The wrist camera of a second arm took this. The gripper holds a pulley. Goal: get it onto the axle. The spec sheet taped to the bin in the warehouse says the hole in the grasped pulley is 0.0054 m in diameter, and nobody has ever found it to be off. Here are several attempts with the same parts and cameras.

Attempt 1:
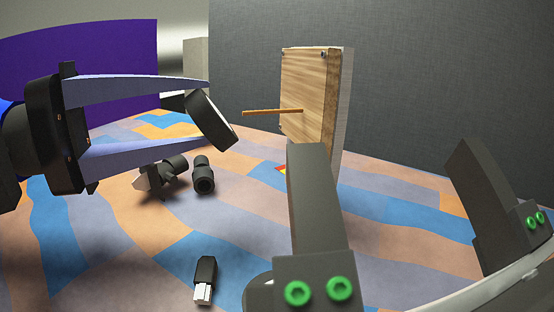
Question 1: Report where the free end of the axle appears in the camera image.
(242, 113)
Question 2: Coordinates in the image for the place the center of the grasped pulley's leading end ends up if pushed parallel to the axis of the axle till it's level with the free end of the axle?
(242, 111)

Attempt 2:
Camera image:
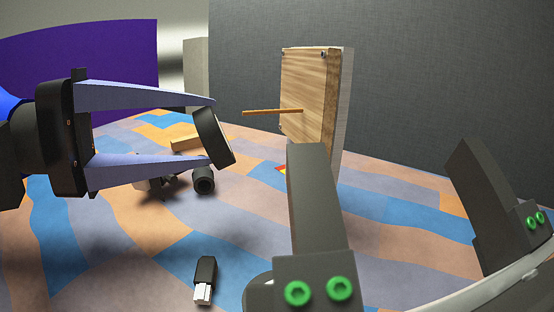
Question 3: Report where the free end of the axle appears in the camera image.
(242, 113)
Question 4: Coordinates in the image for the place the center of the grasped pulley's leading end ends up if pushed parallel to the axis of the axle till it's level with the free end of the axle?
(241, 131)

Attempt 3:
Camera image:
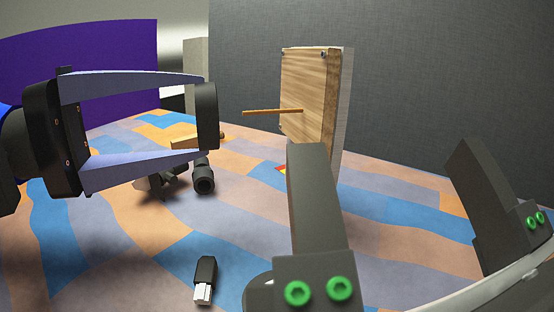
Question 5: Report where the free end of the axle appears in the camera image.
(242, 113)
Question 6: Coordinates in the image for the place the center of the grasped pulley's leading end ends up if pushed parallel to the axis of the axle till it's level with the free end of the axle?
(242, 113)
